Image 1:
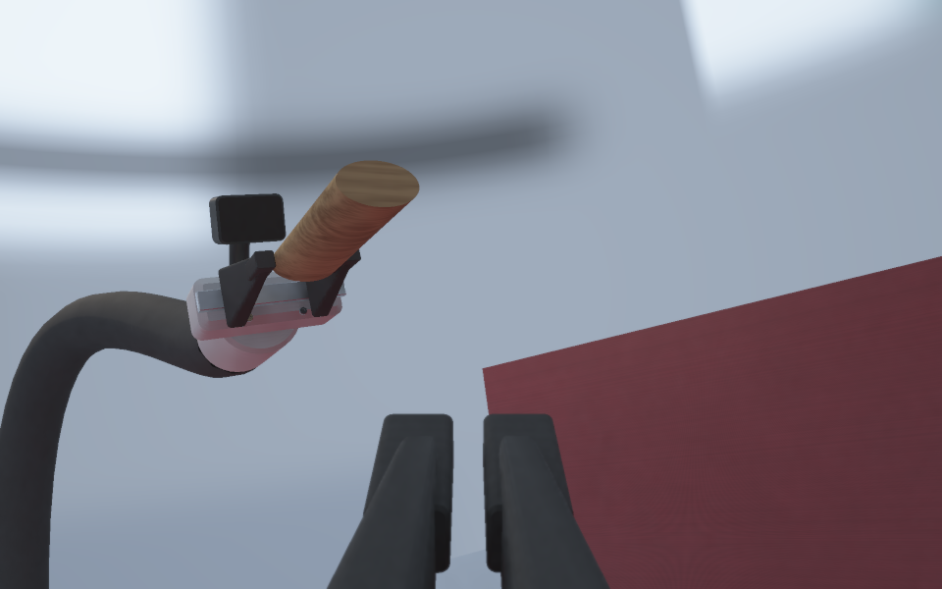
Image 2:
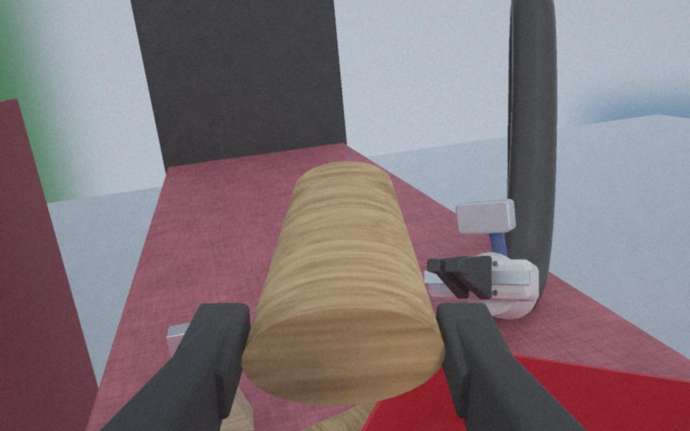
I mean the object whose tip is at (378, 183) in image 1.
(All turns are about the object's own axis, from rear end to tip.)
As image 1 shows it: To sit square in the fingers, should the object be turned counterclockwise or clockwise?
Counterclockwise
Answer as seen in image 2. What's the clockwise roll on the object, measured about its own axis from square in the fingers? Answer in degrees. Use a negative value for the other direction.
-4.7
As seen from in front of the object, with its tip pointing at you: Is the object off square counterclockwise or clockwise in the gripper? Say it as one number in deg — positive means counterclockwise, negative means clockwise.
-4.7
